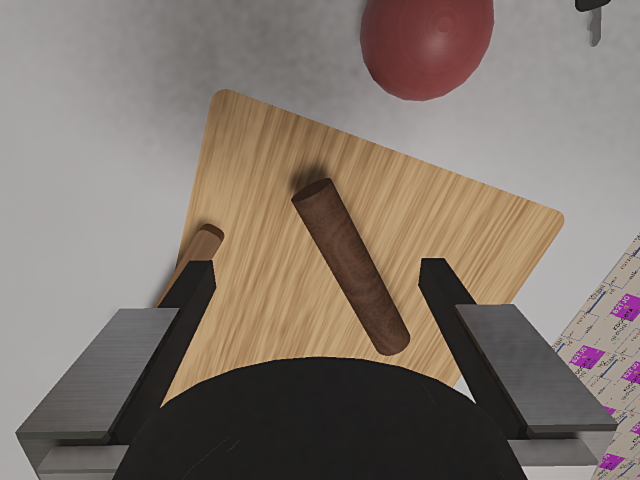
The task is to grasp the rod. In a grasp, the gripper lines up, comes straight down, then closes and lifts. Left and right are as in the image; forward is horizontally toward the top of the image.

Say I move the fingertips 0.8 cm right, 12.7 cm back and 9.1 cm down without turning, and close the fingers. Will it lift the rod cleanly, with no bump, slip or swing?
No.

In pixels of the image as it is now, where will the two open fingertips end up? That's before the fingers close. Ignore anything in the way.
(272, 352) and (381, 351)

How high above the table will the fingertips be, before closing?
1.2 cm

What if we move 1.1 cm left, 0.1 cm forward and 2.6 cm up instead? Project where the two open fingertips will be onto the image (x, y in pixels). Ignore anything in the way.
(168, 303) and (408, 300)

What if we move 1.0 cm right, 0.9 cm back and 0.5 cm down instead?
(242, 283) and (434, 281)

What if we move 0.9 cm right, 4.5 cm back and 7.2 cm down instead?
(264, 276) and (396, 274)

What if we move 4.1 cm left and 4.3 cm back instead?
(141, 348) and (324, 346)

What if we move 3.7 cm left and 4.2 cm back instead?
(149, 348) and (332, 345)

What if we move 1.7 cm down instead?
(224, 254) and (409, 252)

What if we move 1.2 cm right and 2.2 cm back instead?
(247, 312) and (438, 310)

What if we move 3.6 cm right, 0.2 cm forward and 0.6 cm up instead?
(296, 274) and (507, 272)
